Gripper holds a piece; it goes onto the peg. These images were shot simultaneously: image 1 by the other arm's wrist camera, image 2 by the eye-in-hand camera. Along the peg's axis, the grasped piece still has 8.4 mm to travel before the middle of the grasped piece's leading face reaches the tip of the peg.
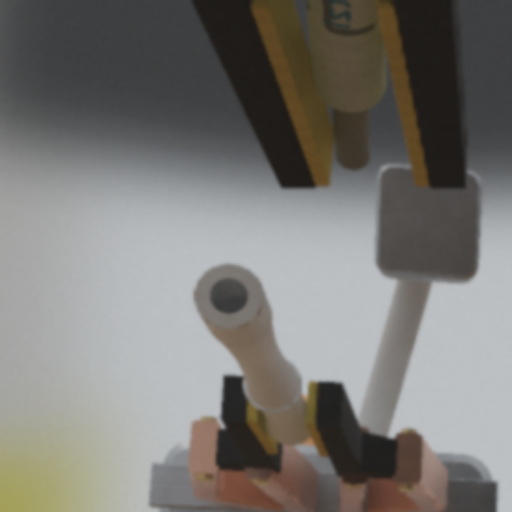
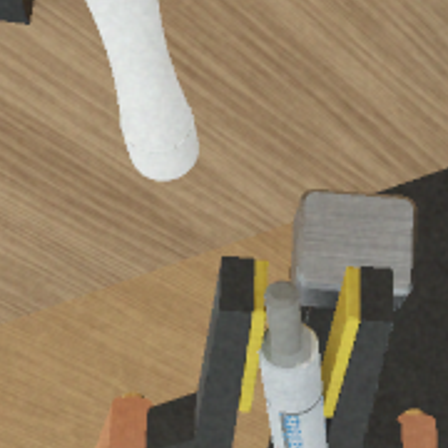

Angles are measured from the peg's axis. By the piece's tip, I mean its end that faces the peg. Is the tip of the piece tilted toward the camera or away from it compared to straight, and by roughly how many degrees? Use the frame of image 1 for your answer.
Toward the camera, 10°

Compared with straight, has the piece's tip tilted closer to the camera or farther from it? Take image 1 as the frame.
Closer to the camera.

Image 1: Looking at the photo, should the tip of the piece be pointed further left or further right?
It should be pointed further right.

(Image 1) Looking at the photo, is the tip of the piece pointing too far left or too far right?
It's pointing too far left.

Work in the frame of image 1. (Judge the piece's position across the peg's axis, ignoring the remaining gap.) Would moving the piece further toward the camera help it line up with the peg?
No

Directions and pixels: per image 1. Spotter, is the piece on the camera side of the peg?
Yes

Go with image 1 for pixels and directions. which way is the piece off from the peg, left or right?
left

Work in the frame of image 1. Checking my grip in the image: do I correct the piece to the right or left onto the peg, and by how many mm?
Right, 23 mm
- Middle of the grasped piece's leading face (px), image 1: [228, 295]
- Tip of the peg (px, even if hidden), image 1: [352, 159]
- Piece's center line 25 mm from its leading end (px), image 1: [252, 343]
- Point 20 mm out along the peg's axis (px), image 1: [356, 231]
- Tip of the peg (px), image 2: [281, 291]
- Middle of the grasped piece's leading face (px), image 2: [164, 150]
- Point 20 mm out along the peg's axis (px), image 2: [271, 218]
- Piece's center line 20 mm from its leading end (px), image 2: [147, 86]
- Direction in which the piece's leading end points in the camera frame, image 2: [0.00, 0.28, 0.96]
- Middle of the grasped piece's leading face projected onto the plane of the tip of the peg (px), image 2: [171, 181]
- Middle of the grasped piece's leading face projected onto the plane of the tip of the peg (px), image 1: [221, 267]
